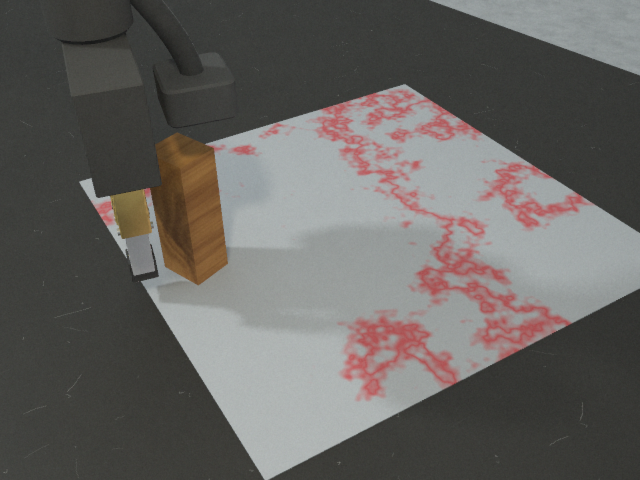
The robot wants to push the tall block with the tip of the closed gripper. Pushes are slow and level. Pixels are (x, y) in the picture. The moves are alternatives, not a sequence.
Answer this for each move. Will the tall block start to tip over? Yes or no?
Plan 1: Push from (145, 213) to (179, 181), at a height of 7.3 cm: Yes
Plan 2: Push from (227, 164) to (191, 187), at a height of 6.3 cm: Yes
